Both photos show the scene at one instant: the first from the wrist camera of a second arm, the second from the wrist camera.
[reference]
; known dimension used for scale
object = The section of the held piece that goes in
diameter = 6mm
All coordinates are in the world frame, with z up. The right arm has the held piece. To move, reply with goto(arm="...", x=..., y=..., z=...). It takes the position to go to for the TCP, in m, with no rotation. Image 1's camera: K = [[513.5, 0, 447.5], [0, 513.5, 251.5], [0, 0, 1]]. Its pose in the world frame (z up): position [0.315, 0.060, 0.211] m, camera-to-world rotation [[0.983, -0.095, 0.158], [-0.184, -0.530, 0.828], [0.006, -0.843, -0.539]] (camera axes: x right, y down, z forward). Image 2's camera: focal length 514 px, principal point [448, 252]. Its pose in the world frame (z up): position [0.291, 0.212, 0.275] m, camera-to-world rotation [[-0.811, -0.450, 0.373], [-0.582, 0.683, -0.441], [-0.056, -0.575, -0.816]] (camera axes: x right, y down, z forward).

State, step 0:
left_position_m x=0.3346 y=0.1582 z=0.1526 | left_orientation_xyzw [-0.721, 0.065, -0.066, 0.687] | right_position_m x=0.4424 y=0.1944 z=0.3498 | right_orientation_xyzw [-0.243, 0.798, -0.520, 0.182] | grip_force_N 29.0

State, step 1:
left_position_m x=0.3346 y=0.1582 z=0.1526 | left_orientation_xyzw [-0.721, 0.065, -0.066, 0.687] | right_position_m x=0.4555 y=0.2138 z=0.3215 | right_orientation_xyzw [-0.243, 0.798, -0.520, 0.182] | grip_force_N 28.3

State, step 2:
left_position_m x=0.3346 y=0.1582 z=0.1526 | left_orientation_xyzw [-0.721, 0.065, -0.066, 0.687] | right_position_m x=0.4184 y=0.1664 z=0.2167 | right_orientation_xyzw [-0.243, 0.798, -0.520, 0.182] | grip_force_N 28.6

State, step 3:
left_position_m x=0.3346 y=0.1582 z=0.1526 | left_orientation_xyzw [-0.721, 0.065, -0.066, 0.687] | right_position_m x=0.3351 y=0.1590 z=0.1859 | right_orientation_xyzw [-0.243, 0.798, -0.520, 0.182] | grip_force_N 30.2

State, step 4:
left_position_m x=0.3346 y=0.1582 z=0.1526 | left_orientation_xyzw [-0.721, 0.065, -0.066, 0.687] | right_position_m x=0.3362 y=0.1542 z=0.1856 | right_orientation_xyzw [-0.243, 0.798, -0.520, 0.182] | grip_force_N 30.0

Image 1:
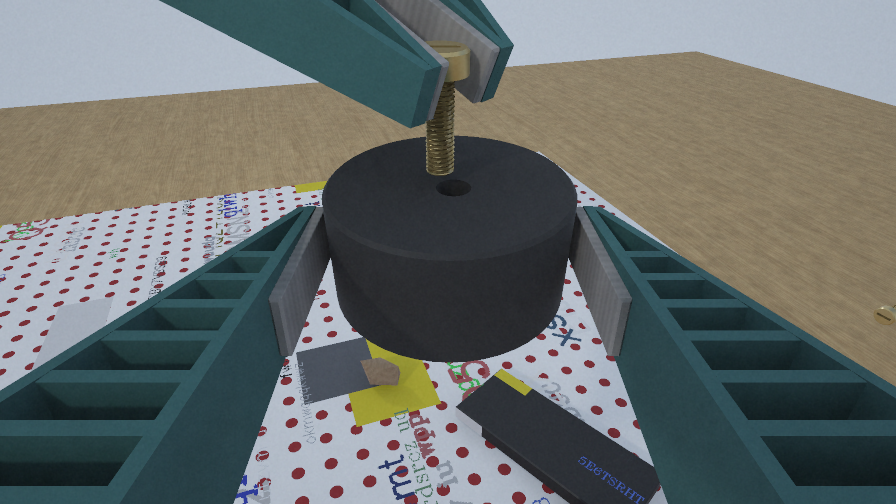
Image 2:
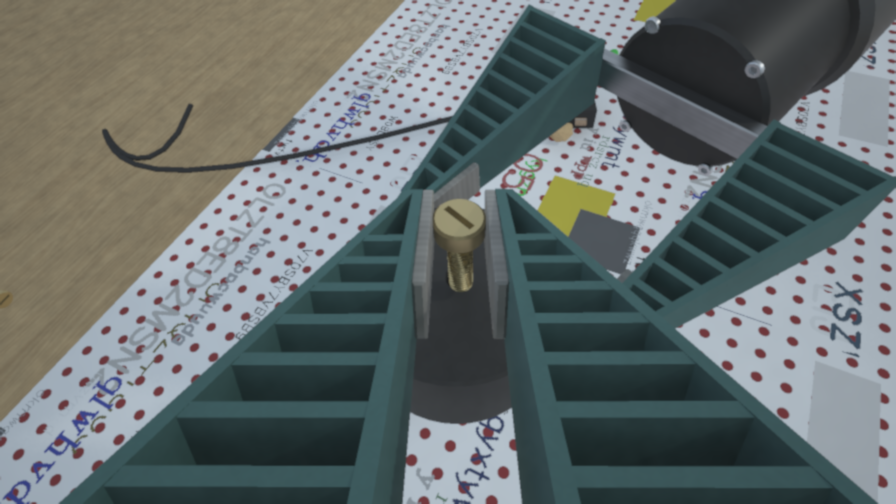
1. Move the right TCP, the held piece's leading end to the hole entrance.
goto(arm="right", x=0.3386, y=0.1516, z=0.1826)
